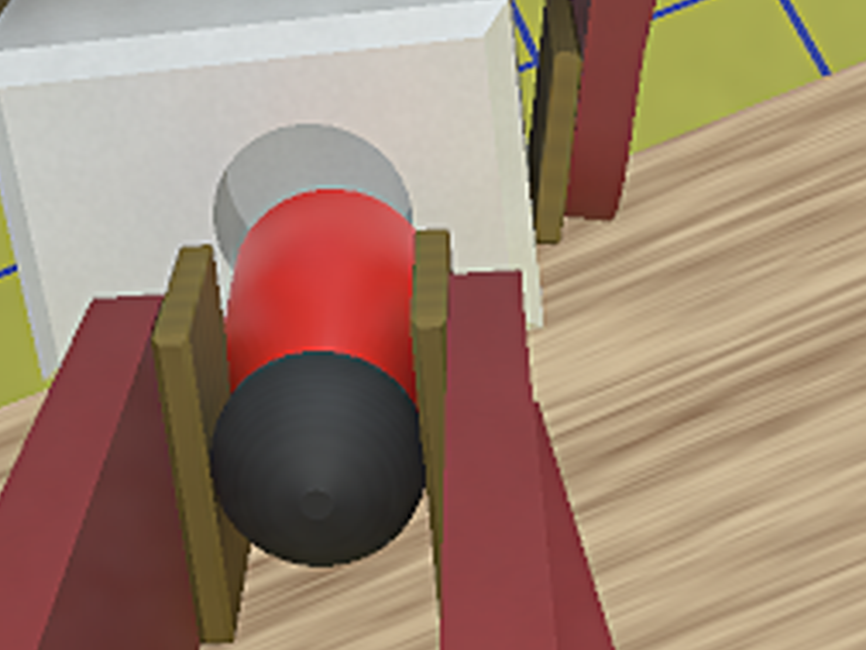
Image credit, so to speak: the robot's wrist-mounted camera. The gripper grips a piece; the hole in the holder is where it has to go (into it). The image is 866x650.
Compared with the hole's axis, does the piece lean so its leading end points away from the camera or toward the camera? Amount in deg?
Away, 3 degrees

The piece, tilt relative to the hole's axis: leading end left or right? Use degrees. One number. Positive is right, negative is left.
-1

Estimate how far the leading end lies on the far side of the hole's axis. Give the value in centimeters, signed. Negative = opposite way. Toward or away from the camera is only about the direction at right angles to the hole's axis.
+0.28

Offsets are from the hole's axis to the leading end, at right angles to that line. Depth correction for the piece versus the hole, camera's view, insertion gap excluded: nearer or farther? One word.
nearer

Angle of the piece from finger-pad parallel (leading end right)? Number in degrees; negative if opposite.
-2
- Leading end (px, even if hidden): [334, 283]
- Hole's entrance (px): [313, 220]
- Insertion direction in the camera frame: [-0.04, -0.48, 0.88]
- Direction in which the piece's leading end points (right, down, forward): [-0.07, -0.44, 0.90]
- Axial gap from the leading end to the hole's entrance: 0.51 cm
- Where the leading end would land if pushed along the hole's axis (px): [337, 258]
